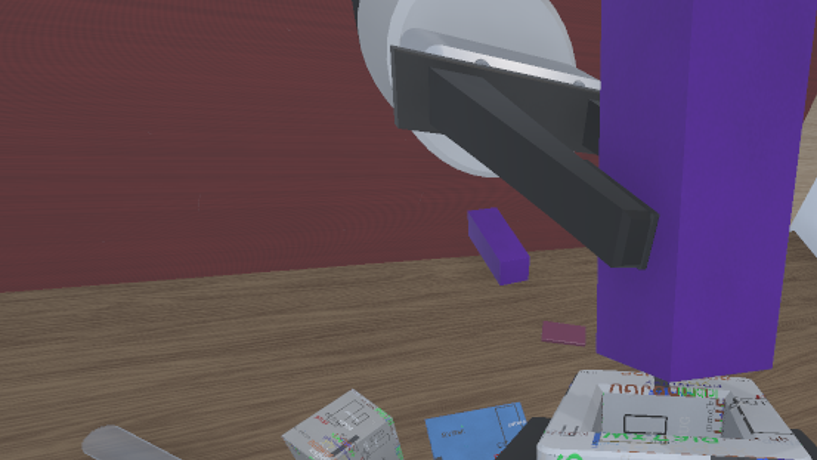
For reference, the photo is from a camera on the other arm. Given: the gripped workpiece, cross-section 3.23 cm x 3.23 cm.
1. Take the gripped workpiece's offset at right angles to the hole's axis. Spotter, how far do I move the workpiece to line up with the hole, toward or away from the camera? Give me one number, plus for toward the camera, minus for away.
+5.8 mm

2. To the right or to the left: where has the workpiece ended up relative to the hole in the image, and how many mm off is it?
To the right, 3.1 mm
